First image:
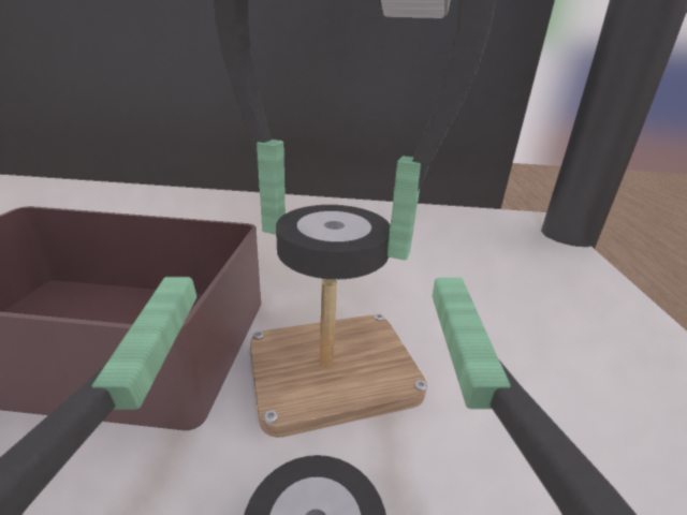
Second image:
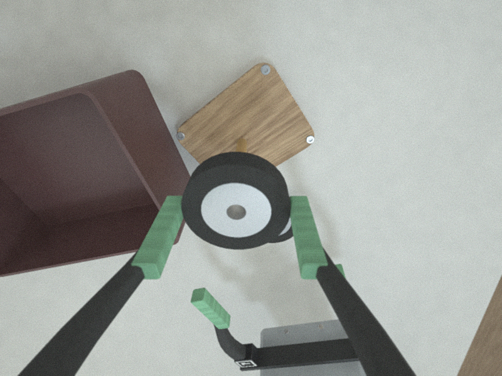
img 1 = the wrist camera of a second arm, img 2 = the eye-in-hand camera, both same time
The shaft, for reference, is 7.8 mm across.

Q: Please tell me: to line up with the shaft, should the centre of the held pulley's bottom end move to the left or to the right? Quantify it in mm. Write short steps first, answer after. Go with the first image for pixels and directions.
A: Leading end at (333, 251), shaft at (329, 280)
Gap along the axis ≈ 16.5 mm
Pushed straight on, it lands at (332, 280)
Its miss has a component of 2.9 px to the right
Scale that way ≈ 2.02 px/mm
Offset = 2.9 / 2.02 = 1.4 mm
So: Left, 1.4 mm
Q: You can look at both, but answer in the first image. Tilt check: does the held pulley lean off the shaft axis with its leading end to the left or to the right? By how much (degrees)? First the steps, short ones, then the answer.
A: Leading end at (333, 251)
10 mm back along its center line: (334, 231)
If it were straight, that would be at (334, 231)
The difference has a component of 0.0 px to the left
At about 2.16 px/mm, that's 0.0 / 2.16 = 0.0 mm
Its rear end leans asin(0.0 / 10) = 0° that way
So: 0 degrees
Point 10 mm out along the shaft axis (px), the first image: (329, 262)
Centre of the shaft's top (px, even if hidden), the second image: (237, 180)
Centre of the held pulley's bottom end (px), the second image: (238, 196)
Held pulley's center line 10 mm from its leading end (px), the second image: (236, 207)
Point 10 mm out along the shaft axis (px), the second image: (236, 189)
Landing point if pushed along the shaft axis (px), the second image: (239, 179)
